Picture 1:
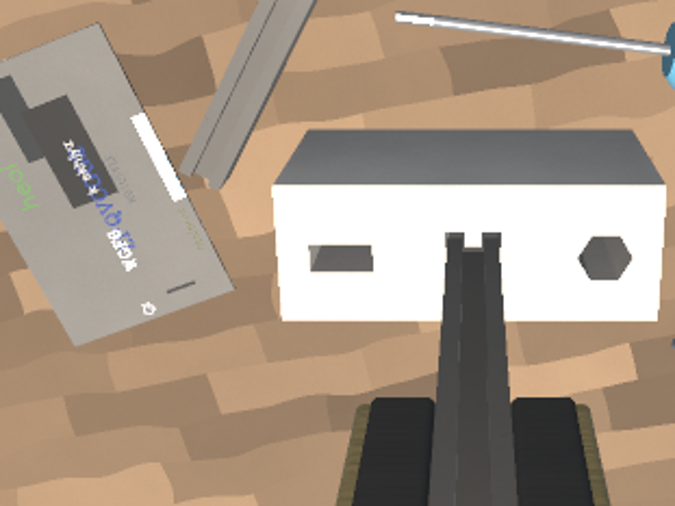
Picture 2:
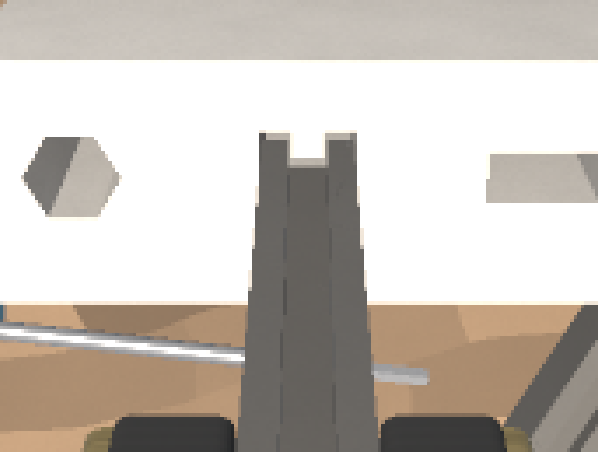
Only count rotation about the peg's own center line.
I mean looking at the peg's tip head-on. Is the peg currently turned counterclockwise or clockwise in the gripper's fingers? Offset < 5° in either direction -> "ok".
ok

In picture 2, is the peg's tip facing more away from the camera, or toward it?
away
